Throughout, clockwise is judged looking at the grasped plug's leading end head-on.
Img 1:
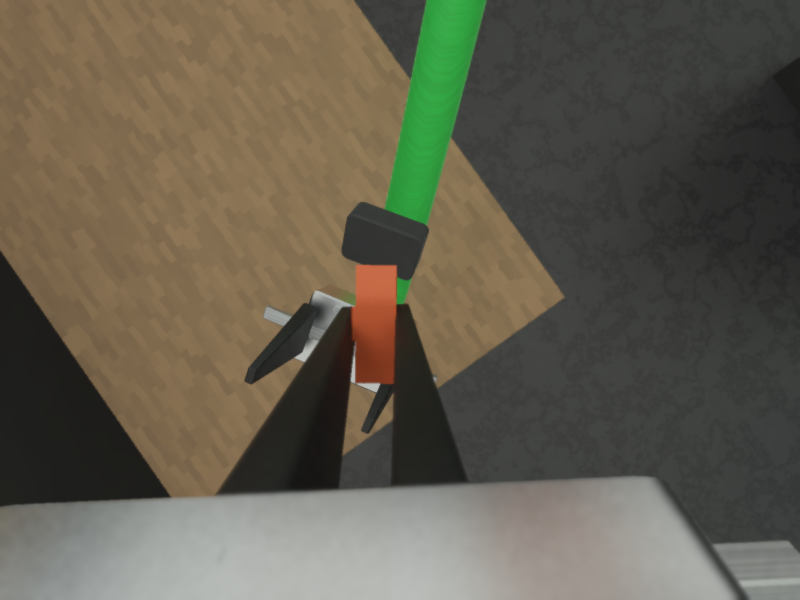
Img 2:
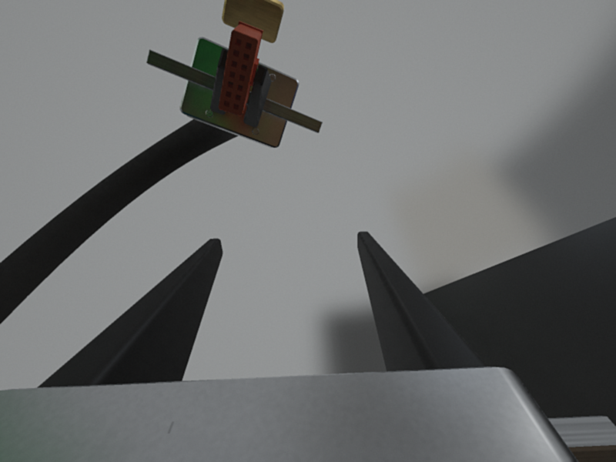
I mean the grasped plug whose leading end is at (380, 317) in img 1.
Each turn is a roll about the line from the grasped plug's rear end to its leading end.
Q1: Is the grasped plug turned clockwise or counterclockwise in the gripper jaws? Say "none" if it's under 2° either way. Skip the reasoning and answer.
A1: counterclockwise
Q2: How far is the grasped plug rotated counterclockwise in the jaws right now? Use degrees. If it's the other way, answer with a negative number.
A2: 4
